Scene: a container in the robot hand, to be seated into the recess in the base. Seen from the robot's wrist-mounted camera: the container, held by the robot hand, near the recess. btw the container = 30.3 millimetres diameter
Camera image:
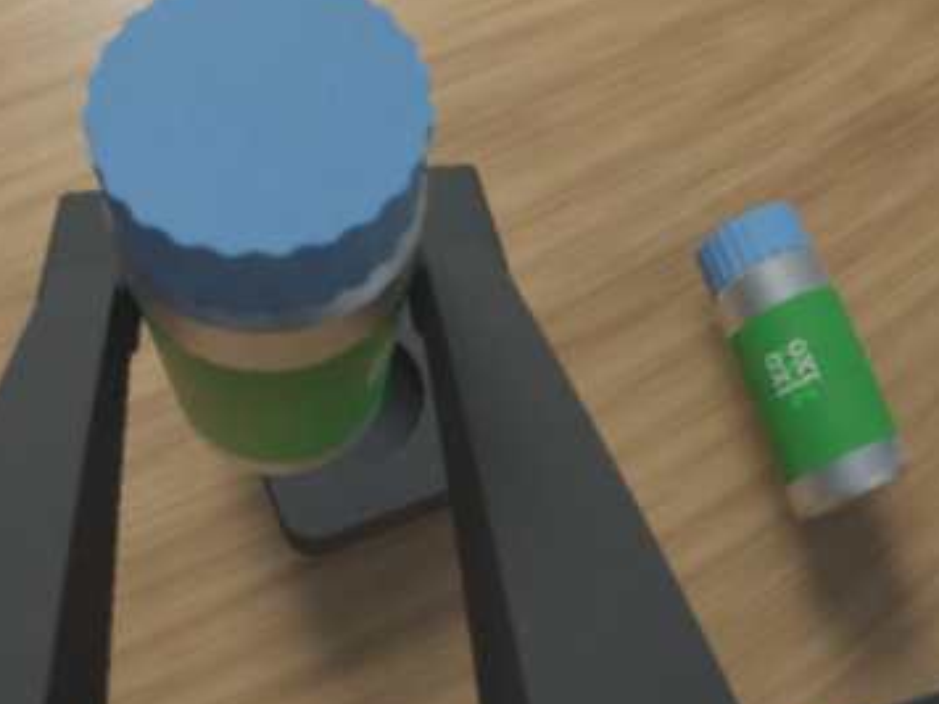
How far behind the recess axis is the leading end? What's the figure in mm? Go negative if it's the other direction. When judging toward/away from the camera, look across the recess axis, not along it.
-19.5

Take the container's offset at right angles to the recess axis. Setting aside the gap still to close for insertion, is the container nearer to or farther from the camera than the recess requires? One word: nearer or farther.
nearer

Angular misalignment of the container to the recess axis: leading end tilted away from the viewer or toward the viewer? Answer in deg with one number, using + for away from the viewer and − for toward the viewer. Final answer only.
3

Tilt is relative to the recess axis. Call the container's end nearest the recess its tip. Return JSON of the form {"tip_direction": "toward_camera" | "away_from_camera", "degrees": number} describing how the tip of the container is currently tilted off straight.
{"tip_direction": "away_from_camera", "degrees": 3}

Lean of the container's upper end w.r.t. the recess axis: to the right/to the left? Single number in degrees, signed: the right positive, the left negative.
1
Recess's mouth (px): (346, 392)
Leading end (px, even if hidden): (280, 377)
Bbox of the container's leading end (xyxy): [191, 296, 369, 464]
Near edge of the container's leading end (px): (278, 464)
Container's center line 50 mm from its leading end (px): (267, 216)
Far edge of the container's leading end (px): (281, 296)
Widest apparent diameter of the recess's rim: 156 px
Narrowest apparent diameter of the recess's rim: 145 px
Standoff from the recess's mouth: 58.9 mm
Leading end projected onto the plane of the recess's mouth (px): (290, 481)
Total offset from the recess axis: 22.7 mm
